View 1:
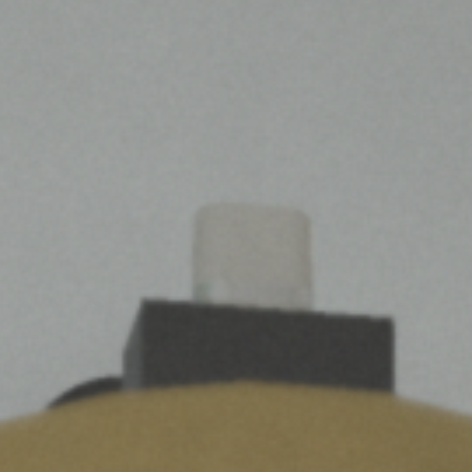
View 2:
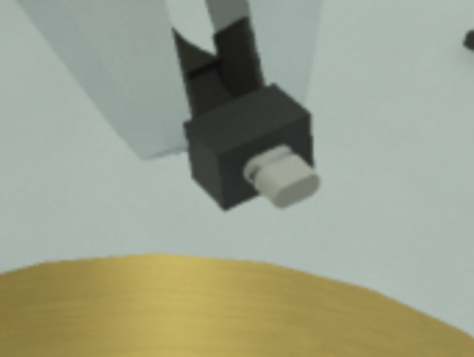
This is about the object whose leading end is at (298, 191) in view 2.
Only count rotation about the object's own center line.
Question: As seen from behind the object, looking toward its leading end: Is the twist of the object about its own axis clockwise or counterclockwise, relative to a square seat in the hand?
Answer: clockwise
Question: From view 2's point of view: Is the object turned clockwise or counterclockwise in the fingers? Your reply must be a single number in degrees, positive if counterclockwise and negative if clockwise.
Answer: 12
